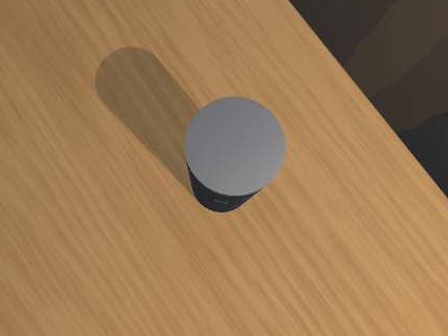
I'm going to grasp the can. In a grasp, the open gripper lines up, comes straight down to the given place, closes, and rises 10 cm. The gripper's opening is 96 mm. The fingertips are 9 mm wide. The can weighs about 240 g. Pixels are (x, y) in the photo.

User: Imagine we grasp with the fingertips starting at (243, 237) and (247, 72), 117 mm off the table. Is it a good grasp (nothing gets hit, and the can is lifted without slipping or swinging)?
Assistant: Yes.
